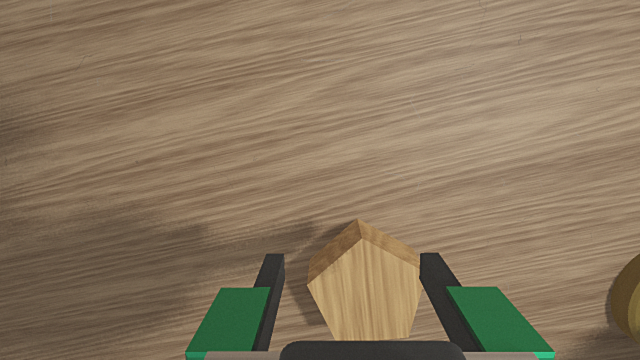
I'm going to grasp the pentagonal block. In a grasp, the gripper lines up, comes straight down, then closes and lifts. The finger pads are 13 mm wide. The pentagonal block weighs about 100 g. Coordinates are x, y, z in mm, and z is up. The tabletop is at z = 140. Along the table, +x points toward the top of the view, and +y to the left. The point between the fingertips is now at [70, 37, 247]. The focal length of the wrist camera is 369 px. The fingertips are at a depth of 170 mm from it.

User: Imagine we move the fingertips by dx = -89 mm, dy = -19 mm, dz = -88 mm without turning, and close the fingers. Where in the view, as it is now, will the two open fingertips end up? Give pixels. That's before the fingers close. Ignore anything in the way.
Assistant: [326, 324] and [409, 323]

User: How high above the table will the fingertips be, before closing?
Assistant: 20 mm

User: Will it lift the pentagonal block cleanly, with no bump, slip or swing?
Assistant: Yes.
